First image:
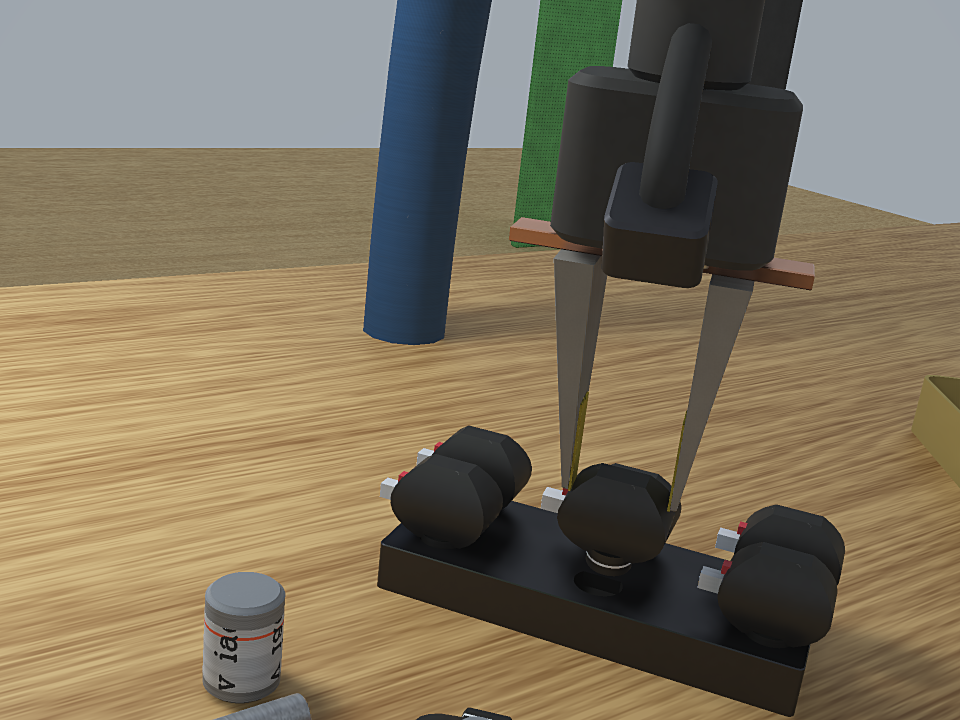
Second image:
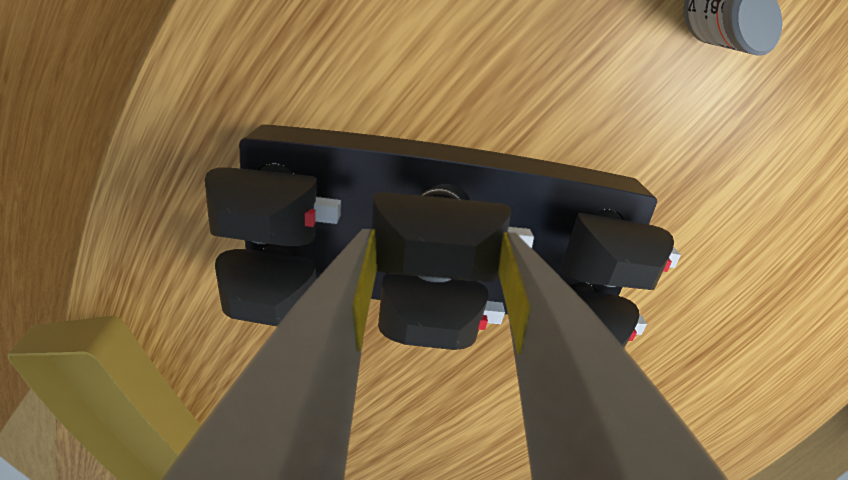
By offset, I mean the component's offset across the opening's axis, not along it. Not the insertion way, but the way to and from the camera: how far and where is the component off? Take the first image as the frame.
5.1 mm too close to the camera

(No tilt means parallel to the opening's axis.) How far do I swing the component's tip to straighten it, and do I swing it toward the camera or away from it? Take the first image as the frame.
6.8°, toward the camera

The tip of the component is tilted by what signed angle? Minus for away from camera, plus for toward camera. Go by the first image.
-6.8°

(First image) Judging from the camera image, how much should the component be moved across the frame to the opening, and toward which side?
2.8 mm toward the left

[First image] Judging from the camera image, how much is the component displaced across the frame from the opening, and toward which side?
2.8 mm toward the right

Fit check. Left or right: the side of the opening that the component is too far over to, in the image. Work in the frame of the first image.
Right

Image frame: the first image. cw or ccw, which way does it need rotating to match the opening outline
cw
